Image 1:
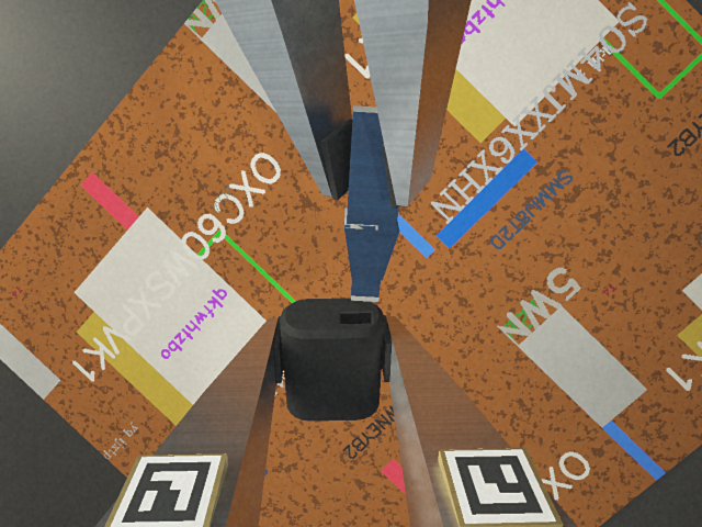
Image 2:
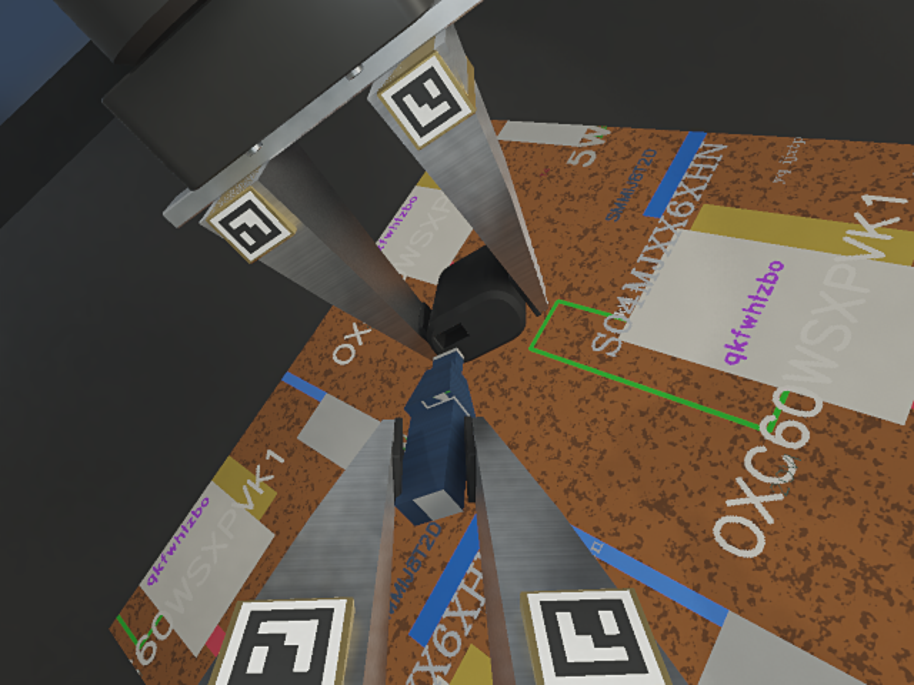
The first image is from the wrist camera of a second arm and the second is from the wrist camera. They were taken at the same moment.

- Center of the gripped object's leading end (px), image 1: (364, 297)
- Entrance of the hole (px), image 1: (356, 317)
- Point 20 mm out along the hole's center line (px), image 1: (357, 261)
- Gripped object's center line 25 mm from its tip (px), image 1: (370, 221)
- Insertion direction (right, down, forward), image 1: [0.00, 0.86, 0.51]
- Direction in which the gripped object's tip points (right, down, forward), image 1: [-0.05, 0.90, 0.43]
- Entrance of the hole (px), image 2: (451, 337)
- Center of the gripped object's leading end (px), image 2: (448, 356)
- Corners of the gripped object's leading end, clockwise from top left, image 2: (434, 356), (456, 347), (463, 355), (441, 365)
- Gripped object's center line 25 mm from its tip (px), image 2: (441, 415)
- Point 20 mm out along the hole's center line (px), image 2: (445, 375)
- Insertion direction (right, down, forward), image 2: [0.09, -0.52, 0.85]
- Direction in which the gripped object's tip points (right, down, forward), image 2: [0.09, -0.60, 0.80]
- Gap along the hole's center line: 0.51 cm
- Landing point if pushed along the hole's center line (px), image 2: (450, 347)
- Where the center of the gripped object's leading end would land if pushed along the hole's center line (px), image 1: (364, 311)
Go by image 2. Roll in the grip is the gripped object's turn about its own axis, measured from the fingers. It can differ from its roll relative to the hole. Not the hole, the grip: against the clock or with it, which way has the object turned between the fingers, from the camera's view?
against
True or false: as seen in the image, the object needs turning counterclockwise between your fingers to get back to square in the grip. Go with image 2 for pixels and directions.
False
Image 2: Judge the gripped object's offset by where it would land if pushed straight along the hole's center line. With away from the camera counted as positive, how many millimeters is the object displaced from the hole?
3.8 mm
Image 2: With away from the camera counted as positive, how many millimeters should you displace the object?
-3.8 mm
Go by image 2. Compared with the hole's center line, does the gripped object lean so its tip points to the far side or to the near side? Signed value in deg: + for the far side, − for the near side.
-5
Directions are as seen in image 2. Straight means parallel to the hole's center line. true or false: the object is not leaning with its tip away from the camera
true
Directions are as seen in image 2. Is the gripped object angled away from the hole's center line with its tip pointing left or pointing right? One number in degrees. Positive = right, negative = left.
-1
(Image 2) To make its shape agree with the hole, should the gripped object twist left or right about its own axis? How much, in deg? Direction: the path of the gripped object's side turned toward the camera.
3 degrees left
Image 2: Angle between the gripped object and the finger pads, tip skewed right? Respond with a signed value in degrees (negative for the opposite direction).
+7
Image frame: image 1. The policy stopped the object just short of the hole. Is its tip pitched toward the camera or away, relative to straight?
Its tip is pitched toward the camera.
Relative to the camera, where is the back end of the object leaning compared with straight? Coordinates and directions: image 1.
Away from the camera
